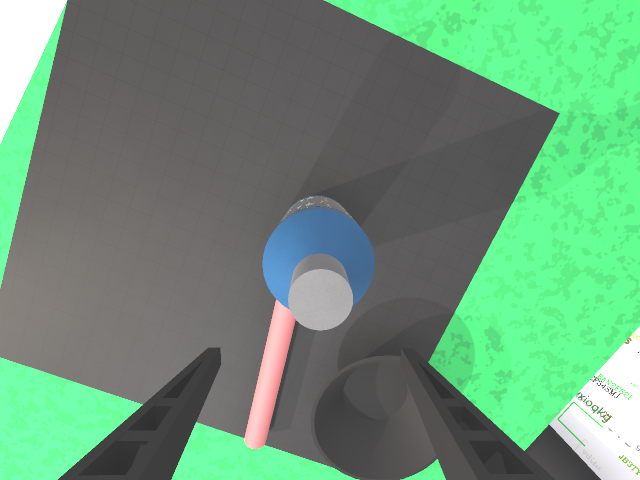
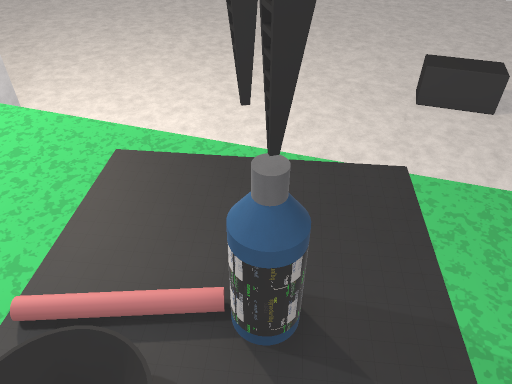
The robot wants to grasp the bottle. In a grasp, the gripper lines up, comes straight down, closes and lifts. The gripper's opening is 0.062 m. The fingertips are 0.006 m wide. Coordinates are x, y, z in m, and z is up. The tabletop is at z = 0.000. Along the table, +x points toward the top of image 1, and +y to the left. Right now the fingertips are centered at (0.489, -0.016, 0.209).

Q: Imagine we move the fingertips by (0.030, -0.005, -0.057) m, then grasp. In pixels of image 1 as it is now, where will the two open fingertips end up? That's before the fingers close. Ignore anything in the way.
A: (258, 237) and (382, 239)

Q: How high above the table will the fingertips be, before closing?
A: 0.153 m

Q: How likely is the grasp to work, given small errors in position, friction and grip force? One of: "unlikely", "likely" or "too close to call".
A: unlikely
